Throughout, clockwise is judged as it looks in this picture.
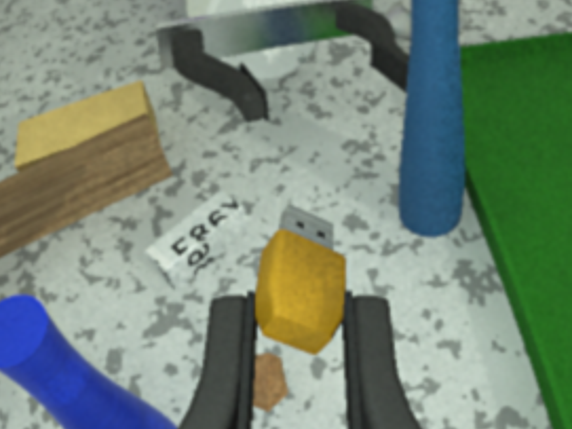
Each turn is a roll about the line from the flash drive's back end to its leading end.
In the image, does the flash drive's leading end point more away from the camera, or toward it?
away

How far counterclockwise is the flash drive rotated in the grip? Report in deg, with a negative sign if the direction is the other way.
-28.3

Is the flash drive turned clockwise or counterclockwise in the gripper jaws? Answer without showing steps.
clockwise
